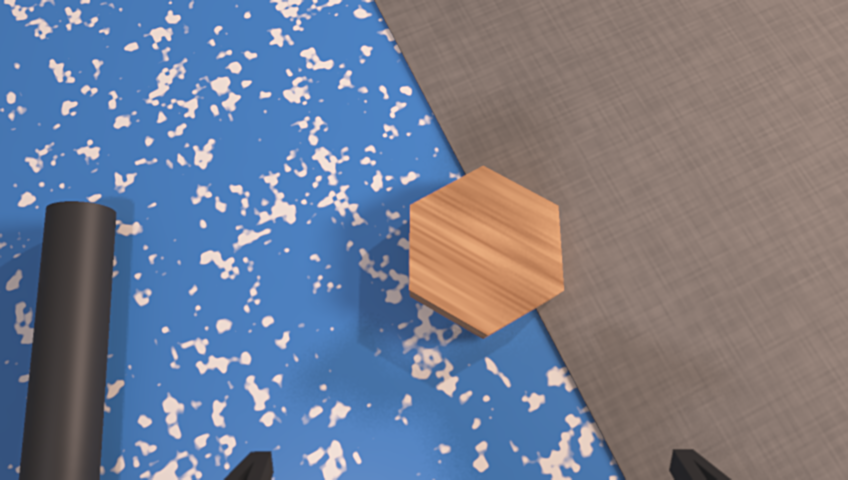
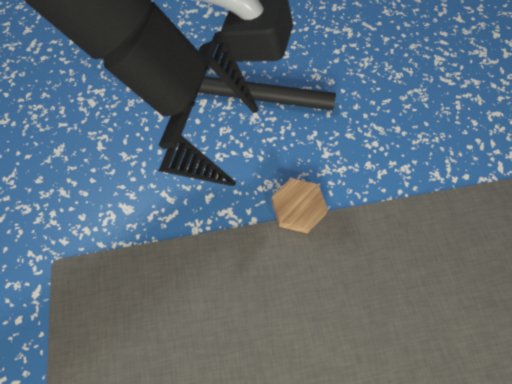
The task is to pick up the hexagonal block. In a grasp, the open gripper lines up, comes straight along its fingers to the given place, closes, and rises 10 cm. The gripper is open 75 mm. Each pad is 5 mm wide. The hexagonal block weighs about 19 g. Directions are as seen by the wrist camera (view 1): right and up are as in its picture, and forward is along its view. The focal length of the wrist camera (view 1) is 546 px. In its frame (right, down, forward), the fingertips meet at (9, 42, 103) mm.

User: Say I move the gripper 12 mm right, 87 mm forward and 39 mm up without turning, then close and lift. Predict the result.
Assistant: It's held firmly, and lifts cleanly.
